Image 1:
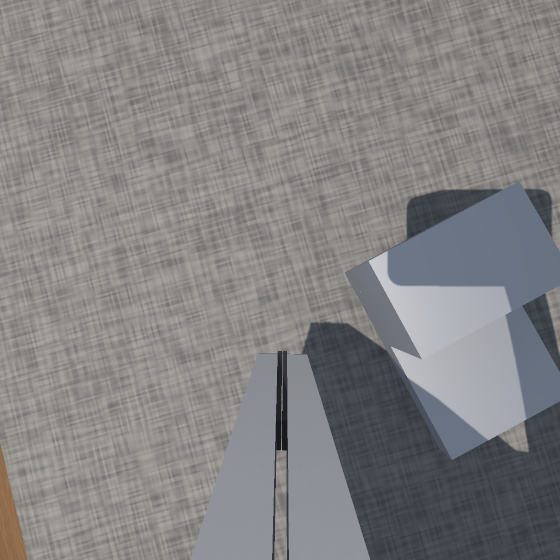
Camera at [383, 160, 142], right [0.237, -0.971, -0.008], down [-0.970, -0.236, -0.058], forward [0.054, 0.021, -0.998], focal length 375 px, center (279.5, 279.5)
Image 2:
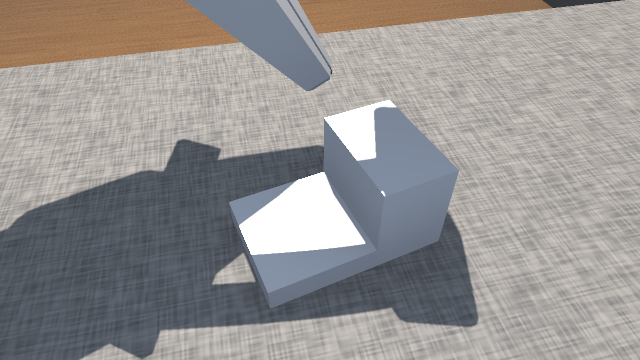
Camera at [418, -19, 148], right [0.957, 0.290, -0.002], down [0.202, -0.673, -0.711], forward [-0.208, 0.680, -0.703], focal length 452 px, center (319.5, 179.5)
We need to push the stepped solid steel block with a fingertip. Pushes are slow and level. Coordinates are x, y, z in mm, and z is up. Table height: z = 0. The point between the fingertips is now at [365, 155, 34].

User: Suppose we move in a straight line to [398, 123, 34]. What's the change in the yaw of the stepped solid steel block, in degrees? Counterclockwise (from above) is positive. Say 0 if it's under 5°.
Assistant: -17

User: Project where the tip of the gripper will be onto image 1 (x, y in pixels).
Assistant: [419, 282]

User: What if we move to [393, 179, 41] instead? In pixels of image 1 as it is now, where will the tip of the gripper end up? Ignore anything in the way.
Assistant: [223, 249]

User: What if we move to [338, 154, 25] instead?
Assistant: [265, 448]

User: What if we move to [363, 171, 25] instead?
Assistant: [230, 357]
